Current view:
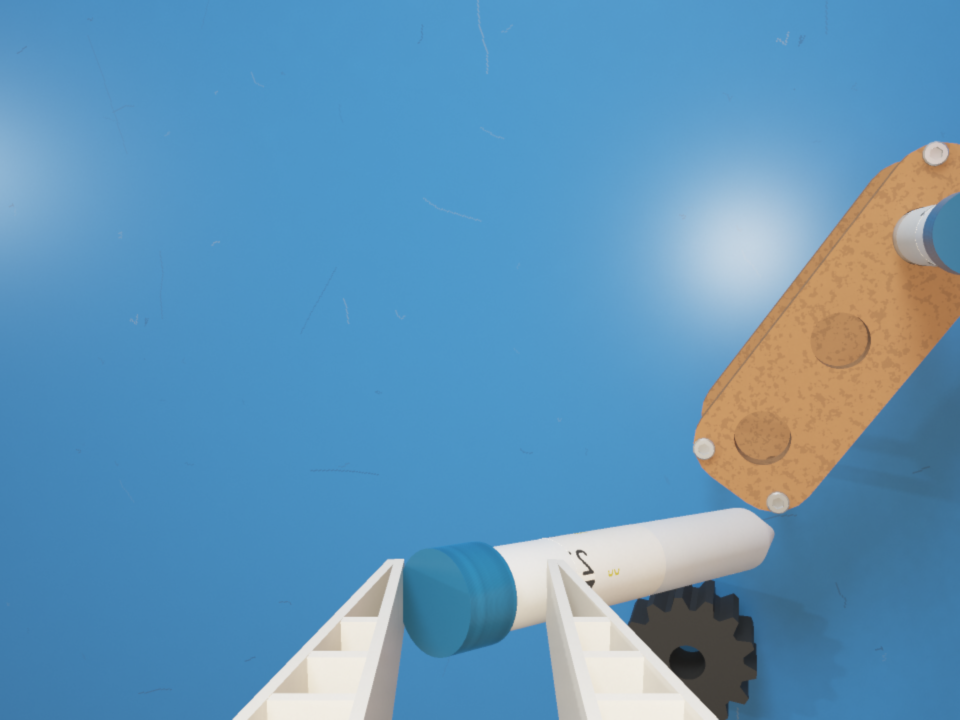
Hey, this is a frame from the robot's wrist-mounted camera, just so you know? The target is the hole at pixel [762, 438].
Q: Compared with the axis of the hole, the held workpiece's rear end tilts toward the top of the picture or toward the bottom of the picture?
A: Up

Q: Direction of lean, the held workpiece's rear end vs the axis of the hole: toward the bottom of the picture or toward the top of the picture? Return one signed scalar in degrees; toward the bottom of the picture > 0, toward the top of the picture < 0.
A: -6

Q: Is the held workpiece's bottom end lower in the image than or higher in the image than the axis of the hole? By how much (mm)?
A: Lower, 18 mm

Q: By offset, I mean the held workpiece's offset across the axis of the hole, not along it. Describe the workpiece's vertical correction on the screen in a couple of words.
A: Move it up

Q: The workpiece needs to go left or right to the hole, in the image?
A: Left

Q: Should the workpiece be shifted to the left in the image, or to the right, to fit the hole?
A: It should be shifted to the left.

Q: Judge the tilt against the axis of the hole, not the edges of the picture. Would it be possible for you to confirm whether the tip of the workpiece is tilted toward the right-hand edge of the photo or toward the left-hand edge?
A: It is tilted toward the right-hand edge.

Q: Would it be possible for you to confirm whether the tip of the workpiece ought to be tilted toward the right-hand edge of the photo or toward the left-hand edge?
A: It ought to be tilted toward the left-hand edge.

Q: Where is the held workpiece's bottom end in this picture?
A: [767, 533]

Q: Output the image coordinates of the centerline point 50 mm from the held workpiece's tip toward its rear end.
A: [650, 557]

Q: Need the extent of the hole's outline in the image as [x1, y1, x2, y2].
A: [734, 411, 791, 465]

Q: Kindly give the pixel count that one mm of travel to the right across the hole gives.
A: 3.8

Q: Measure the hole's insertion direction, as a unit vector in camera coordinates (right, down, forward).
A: [0.27, -0.12, 0.95]

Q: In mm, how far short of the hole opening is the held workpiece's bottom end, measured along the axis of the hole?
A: Hard to tell when looking along the axis: probably 10 to 39 mm. A look from the side would settle it.

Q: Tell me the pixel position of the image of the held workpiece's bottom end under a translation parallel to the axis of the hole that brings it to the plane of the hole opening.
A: [764, 500]

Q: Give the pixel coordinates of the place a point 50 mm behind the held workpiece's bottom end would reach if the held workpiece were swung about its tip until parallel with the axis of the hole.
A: [773, 606]
